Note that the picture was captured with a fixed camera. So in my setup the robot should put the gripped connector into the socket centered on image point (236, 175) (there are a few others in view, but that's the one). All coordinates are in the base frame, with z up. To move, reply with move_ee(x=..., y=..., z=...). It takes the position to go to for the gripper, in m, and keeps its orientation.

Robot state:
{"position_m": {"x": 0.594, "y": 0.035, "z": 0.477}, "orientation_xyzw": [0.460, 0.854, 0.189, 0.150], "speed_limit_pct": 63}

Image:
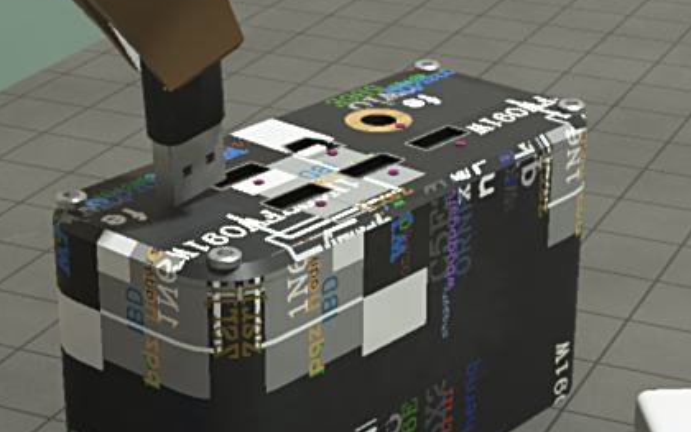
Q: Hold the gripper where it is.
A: move_ee(x=0.594, y=0.035, z=0.477)
